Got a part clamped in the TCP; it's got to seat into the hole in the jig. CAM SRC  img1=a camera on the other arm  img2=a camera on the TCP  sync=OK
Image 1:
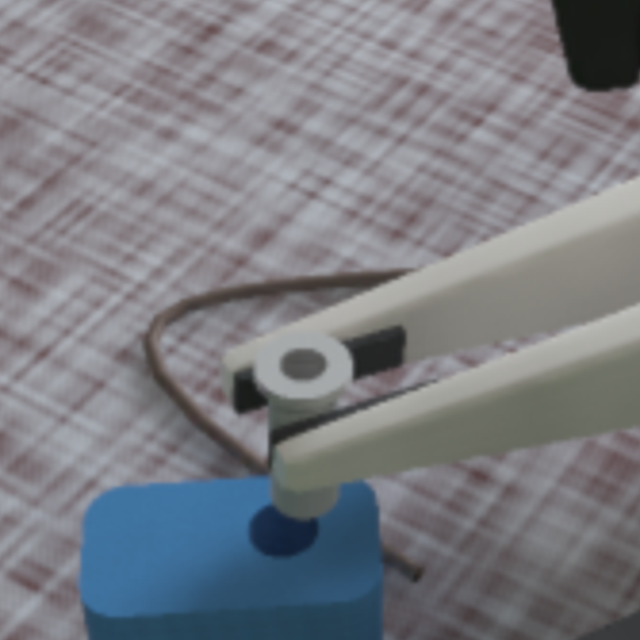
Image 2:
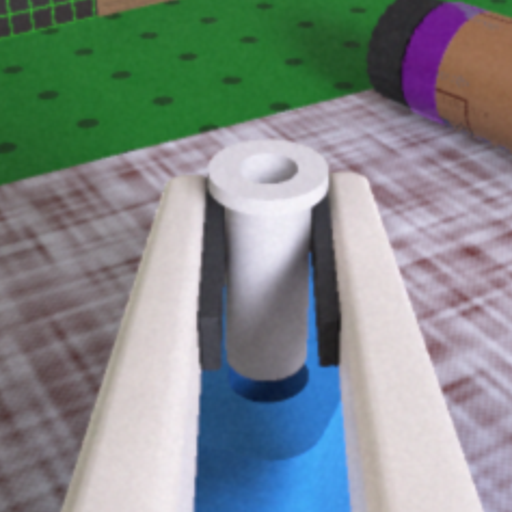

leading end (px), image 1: [304, 493]
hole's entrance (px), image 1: [283, 529]
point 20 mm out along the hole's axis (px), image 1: [277, 443]
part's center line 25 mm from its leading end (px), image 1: [303, 377]
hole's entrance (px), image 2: [268, 375]
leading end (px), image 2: [266, 353]
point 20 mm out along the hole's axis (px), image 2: [266, 250]
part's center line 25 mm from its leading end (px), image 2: [268, 187]
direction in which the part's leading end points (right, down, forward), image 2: [-0.04, 0.88, 0.48]
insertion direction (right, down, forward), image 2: [-0.01, 0.89, 0.45]
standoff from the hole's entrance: 7 mm
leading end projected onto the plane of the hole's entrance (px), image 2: [267, 394]
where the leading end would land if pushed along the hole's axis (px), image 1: [306, 521]
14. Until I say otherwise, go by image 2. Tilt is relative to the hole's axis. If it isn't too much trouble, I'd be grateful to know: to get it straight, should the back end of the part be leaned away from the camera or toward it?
Away
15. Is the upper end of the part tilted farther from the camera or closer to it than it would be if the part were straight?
closer
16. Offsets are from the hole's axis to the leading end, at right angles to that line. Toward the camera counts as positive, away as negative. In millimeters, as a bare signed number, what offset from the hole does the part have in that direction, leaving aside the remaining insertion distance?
4
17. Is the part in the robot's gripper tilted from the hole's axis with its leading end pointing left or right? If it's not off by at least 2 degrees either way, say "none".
none
